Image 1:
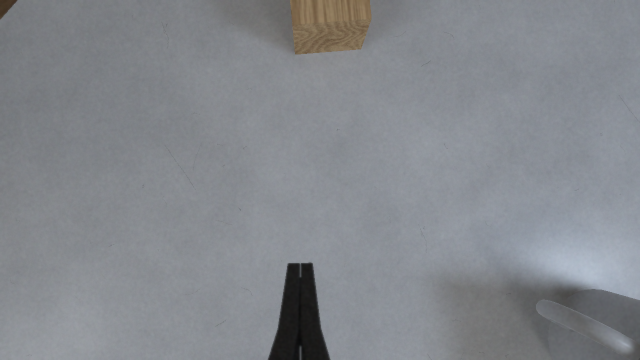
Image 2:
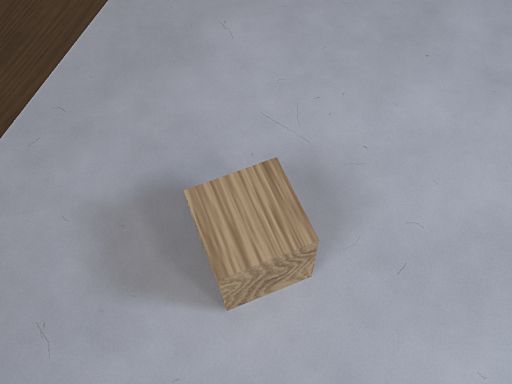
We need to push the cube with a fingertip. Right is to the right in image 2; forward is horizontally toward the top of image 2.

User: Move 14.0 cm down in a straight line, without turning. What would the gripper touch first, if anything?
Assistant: The table
